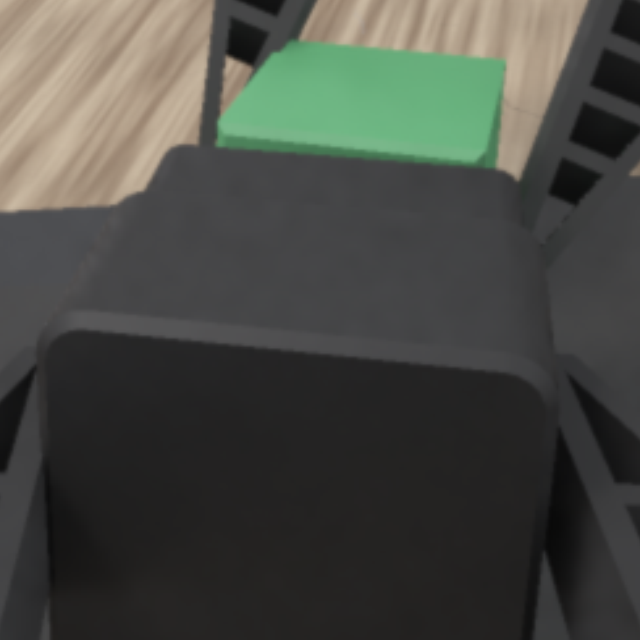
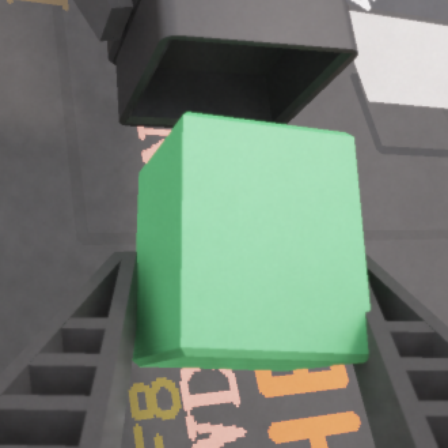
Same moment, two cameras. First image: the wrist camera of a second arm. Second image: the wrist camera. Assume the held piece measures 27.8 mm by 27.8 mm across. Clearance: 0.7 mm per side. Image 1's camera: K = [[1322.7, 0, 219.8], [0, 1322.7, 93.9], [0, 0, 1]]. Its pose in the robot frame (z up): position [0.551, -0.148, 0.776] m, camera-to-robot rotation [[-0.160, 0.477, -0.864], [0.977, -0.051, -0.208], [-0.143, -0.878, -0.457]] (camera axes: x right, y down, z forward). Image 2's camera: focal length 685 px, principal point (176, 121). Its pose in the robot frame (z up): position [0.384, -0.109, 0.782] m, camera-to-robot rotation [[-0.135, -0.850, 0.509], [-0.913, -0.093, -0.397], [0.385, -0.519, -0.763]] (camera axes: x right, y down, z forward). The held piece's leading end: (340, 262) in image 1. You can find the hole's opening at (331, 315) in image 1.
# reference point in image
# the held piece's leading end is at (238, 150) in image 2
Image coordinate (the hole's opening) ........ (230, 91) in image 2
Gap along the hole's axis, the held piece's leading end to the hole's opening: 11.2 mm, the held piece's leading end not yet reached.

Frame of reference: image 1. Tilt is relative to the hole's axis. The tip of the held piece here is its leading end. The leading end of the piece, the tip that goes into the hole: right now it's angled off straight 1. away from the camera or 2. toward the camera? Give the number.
2
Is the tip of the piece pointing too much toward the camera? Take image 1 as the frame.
Yes
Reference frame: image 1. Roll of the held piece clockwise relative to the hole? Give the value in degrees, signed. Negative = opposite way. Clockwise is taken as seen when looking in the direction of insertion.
0
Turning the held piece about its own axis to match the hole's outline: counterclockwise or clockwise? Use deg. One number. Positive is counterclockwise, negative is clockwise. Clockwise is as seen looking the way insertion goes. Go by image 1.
0
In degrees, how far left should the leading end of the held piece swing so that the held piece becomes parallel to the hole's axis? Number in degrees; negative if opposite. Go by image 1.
-5
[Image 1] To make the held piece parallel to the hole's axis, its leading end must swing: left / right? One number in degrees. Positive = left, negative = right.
-5
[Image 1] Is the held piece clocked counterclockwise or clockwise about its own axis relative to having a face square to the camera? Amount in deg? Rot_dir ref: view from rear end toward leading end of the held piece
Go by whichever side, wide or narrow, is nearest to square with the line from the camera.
Clockwise, 18°
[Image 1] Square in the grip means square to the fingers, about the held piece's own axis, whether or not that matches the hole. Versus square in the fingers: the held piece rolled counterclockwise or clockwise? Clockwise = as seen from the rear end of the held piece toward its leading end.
Clockwise
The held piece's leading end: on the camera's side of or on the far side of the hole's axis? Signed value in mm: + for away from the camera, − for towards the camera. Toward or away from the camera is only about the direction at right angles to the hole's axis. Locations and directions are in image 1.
0.1
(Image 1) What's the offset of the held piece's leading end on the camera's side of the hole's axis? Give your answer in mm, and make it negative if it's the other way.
-0.1
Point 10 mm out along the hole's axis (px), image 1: (340, 267)
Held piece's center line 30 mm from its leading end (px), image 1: (383, 161)
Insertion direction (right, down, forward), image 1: [-0.18, 0.35, -0.92]
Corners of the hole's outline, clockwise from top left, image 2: (173, 42), (344, 56), (273, 127), (131, 121)
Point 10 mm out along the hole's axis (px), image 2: (236, 143)
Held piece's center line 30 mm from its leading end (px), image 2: (242, 336)
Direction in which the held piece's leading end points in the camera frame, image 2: [0.01, -0.92, 0.39]
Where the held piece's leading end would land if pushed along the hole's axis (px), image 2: (230, 91)
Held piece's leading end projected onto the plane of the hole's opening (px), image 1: (329, 316)
